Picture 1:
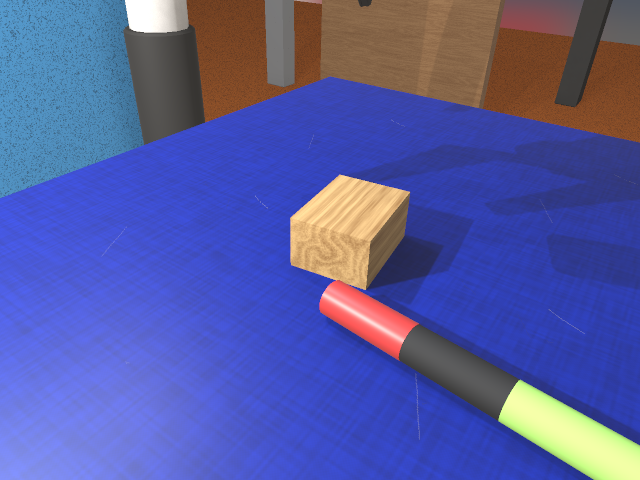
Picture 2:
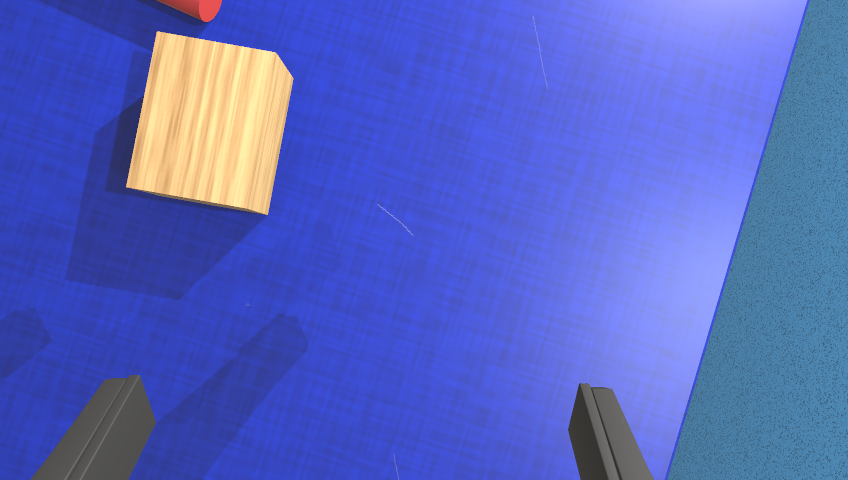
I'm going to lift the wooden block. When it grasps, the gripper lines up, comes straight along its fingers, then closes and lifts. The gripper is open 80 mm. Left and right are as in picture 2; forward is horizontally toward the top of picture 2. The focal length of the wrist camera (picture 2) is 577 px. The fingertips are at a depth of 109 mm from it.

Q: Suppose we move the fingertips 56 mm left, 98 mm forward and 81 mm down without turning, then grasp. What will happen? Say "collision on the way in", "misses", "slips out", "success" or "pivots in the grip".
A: success

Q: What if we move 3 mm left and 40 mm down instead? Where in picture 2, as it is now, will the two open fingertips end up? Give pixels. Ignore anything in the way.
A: (211, 361) and (520, 367)

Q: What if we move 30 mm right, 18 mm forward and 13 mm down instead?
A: (319, 299) and (693, 307)
